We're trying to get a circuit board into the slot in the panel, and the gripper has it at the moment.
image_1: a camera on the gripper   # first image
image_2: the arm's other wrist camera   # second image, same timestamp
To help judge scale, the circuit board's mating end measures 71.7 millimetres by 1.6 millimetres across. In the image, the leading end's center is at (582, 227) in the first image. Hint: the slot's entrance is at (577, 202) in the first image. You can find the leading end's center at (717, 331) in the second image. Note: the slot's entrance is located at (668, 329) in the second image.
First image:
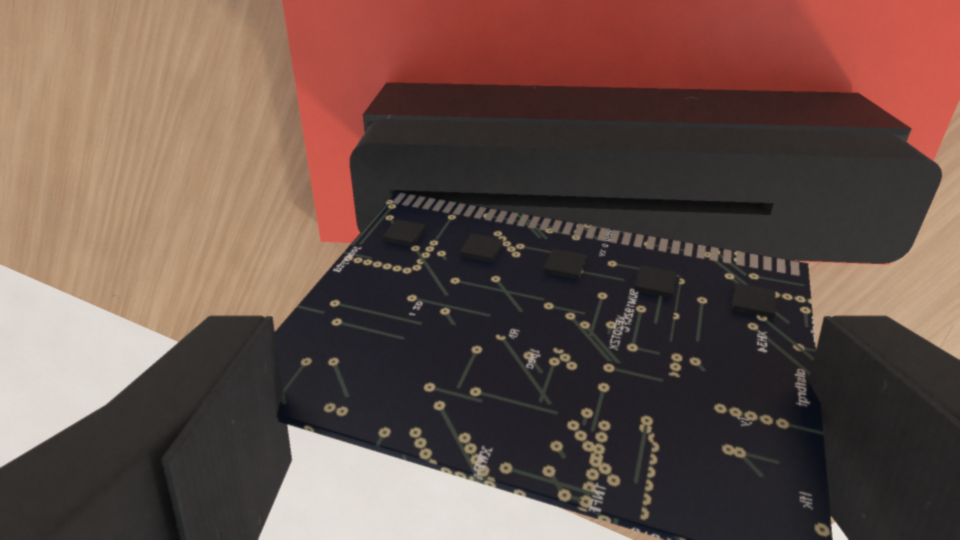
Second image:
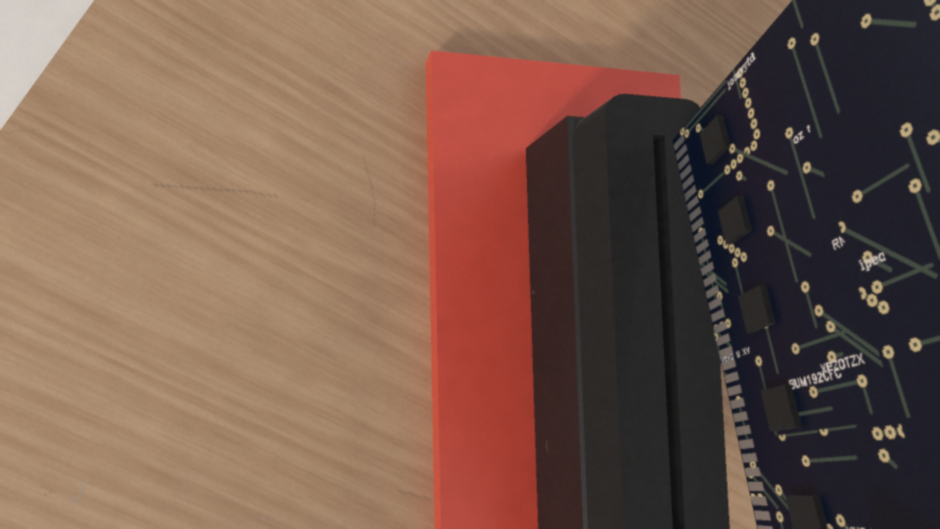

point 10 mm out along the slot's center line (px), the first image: (580, 226)
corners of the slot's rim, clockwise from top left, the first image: (393, 189), (770, 202), (767, 214), (394, 201)
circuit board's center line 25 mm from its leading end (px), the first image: (546, 320)
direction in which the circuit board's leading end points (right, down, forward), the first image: [0.34, -0.60, 0.72]
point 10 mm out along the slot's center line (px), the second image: (704, 330)
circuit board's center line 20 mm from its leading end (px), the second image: (797, 294)
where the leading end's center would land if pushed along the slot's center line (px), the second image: (673, 331)
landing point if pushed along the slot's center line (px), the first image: (578, 197)

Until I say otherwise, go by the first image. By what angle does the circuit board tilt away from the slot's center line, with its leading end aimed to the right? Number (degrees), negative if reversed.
16

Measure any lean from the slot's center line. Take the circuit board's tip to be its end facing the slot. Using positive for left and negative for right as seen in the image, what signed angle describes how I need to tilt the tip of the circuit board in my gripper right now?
16°

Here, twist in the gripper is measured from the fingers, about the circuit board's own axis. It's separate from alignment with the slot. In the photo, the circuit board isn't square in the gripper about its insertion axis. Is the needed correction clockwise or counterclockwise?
Clockwise

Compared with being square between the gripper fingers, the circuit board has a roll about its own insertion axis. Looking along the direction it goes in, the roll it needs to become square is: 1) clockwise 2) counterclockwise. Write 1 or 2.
1

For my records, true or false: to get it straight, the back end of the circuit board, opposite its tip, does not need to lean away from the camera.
True

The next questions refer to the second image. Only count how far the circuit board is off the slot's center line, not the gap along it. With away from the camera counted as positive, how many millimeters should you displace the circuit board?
-1.1 mm

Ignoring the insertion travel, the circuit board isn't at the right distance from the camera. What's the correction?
Bring it closer to the camera.
